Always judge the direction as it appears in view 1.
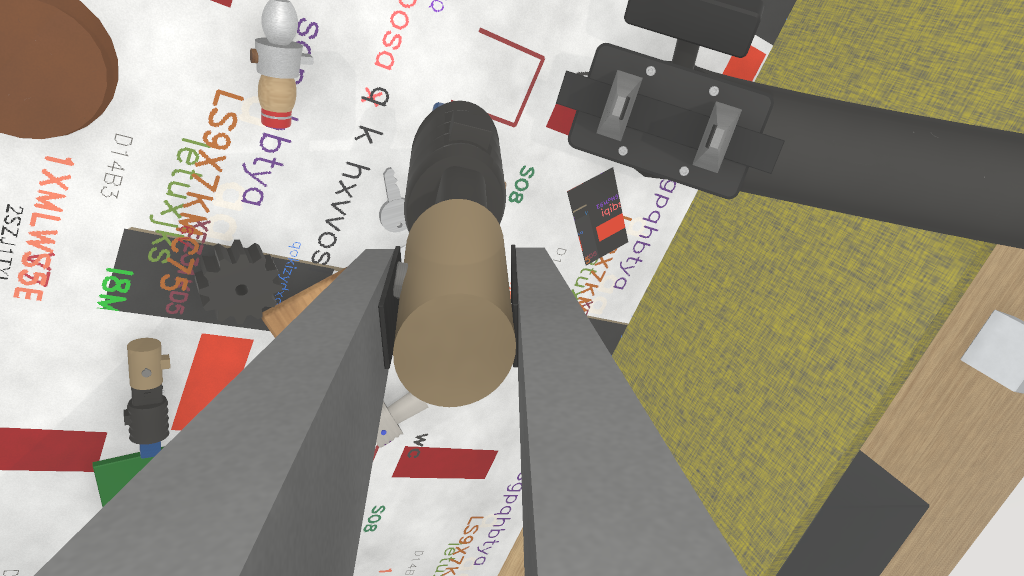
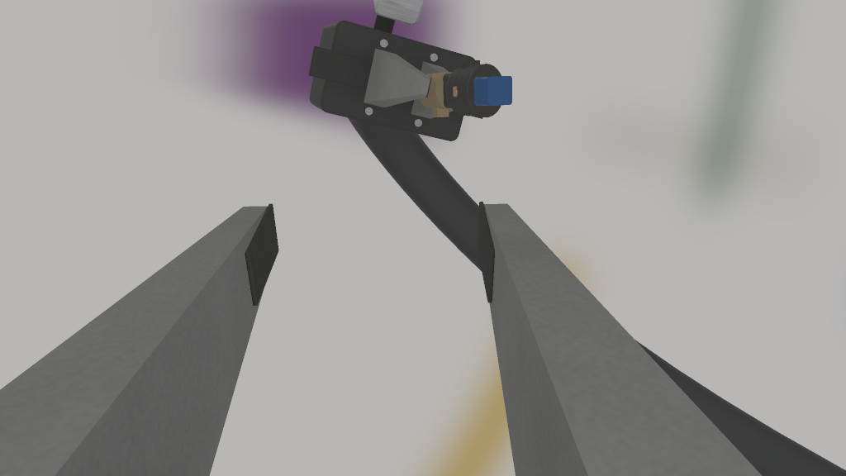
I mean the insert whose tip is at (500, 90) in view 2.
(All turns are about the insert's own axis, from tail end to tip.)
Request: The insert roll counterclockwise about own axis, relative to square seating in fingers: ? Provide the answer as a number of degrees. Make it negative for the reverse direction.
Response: -16
